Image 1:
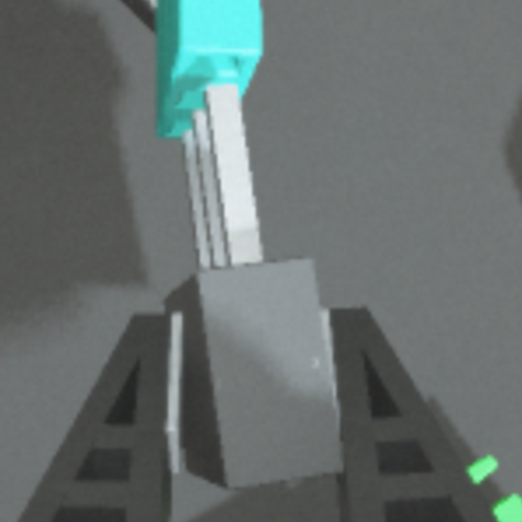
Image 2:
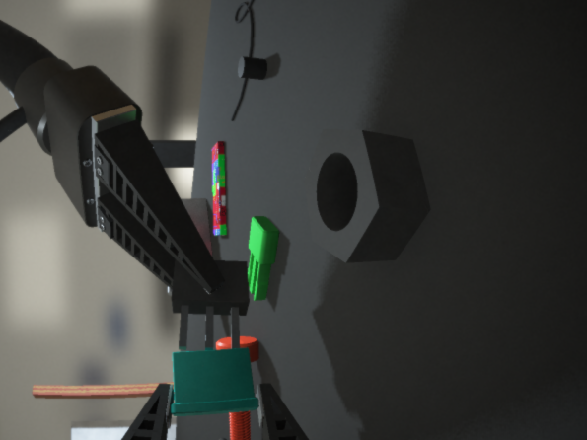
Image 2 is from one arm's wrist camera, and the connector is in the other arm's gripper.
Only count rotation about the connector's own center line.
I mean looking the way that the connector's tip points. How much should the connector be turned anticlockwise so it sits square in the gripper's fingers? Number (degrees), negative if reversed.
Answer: 10
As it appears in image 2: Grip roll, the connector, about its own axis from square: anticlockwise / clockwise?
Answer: Anticlockwise
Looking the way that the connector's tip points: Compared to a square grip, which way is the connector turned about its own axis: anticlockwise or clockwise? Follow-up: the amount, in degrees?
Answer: Clockwise, 10°
